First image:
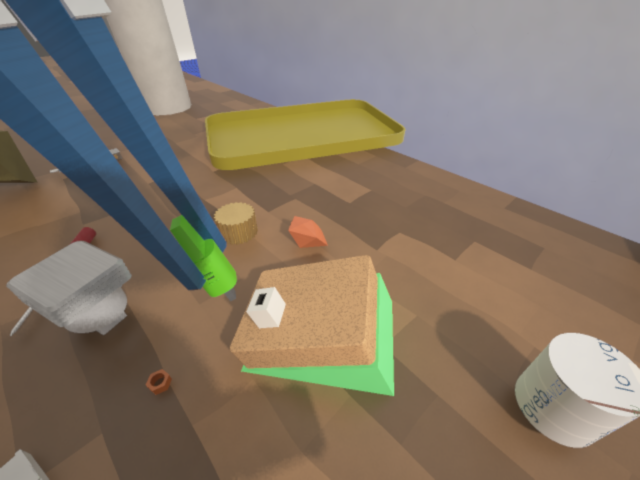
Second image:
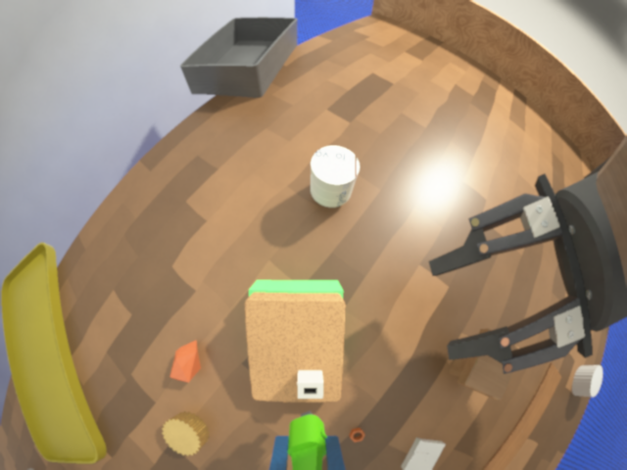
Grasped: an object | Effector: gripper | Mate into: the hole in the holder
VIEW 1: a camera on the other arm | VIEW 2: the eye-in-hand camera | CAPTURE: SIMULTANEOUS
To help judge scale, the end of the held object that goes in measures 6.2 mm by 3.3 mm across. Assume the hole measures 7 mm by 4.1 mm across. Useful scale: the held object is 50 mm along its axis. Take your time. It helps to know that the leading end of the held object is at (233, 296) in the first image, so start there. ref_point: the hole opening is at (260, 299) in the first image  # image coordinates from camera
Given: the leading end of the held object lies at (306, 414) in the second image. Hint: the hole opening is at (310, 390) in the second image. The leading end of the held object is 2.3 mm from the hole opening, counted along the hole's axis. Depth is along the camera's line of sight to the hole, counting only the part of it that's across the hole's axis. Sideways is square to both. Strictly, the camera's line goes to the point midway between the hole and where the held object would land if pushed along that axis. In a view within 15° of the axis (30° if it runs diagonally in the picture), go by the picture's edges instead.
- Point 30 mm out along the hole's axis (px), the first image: (230, 256)
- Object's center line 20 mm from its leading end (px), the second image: (306, 436)
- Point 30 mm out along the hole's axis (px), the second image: (311, 425)
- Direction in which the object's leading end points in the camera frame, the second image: [-0.03, 0.00, 1.00]
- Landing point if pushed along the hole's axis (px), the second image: (306, 411)
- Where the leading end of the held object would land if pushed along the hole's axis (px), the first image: (235, 299)
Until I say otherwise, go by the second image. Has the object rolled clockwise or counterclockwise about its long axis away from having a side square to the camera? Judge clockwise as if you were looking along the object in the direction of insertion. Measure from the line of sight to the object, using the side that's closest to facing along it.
Counterclockwise
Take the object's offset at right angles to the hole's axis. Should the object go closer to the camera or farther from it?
Closer
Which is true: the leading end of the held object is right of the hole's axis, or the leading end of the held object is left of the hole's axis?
Left
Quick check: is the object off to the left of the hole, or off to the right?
It's off to the left.
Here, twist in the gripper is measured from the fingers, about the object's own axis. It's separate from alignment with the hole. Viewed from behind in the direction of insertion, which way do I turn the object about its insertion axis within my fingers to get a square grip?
Clockwise
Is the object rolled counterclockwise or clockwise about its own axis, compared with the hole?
Counterclockwise
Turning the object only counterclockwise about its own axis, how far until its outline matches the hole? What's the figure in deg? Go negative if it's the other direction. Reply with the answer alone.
-28.8
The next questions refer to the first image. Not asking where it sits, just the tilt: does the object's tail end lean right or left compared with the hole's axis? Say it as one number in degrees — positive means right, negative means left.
+0.3
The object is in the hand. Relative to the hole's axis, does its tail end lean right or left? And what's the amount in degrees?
0.3° right
